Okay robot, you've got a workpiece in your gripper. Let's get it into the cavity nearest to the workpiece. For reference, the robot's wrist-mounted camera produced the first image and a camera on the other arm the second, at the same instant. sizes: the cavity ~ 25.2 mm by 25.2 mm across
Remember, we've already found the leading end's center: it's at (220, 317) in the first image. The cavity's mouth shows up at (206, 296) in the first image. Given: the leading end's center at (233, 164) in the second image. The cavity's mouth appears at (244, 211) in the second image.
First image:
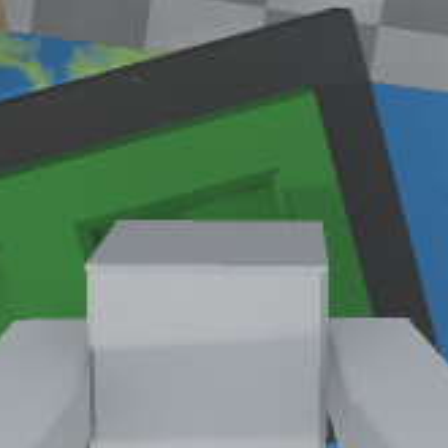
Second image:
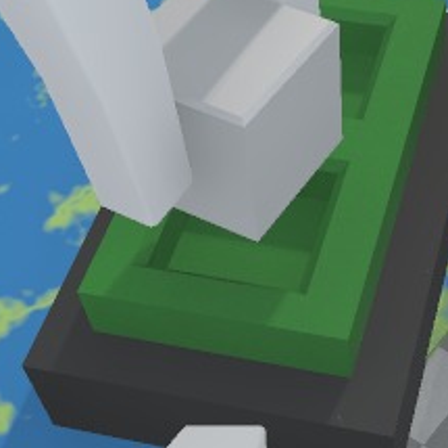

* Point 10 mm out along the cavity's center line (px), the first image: (205, 317)
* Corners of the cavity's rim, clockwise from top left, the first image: (88, 232), (272, 181), (321, 358), (141, 407)
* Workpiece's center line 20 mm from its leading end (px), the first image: (208, 374)
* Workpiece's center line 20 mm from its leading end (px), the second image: (218, 58)
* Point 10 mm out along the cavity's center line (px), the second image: (236, 169)
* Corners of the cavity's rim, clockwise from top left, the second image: (195, 144), (338, 166), (298, 285), (144, 258)
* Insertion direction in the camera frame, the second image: [0.02, 0.60, 0.80]
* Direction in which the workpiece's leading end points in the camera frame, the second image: [-0.01, 0.65, 0.76]
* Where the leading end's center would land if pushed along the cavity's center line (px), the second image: (243, 220)
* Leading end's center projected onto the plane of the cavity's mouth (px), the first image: (219, 289)
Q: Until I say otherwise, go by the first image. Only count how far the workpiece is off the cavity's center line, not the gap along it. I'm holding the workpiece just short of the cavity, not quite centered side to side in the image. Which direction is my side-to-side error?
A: Rightward.
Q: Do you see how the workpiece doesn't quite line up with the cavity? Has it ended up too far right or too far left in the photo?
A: It's ended up too far right.
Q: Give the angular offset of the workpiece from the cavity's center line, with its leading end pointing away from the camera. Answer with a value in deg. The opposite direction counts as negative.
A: -0.4
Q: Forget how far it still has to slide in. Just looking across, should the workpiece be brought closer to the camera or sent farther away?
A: farther away
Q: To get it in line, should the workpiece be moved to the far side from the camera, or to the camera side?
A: To the far side from the camera, 1.0 mm.
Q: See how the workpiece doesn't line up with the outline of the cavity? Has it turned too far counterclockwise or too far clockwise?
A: clockwise
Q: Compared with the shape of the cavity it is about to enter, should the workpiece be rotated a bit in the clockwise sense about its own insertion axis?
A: No
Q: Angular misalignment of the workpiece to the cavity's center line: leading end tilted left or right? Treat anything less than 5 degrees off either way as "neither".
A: neither
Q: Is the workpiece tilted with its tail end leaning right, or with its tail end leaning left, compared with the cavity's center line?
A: Left
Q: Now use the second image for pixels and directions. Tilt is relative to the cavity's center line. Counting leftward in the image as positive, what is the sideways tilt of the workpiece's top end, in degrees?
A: -2.3°
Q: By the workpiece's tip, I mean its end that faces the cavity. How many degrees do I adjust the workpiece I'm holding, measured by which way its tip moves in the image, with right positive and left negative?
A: 2.3°
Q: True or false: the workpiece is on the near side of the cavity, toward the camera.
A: True
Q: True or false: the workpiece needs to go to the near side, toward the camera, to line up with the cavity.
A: False
